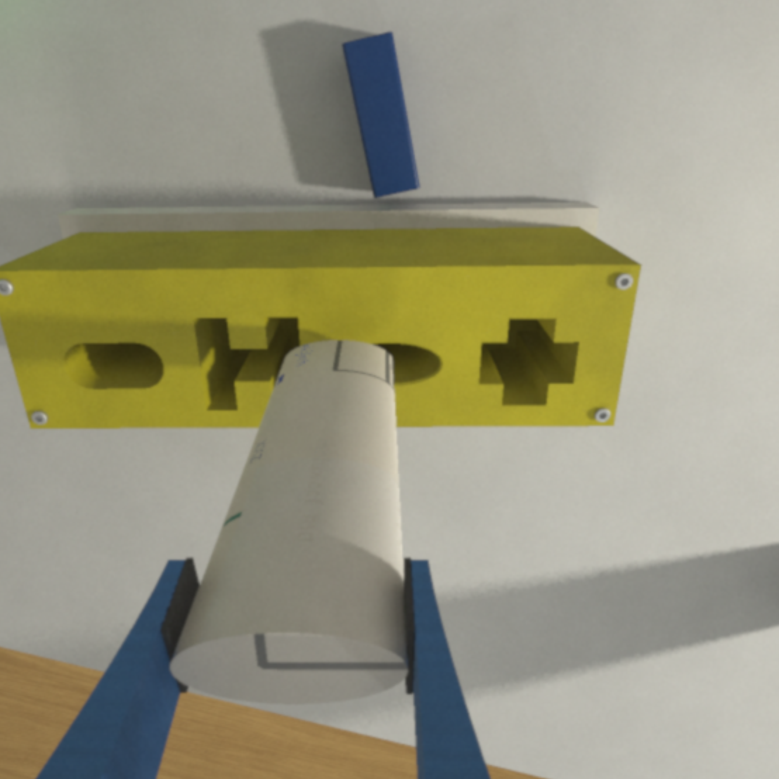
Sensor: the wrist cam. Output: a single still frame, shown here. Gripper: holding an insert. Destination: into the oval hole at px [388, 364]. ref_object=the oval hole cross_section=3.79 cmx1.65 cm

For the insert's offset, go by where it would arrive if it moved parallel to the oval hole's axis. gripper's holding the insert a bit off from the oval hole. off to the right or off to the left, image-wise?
to the left
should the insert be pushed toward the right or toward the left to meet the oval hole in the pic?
toward the right
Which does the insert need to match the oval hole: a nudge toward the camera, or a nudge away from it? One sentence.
It needs a nudge away from the camera.
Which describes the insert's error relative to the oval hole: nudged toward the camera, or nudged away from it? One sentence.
It's nudged toward the camera.
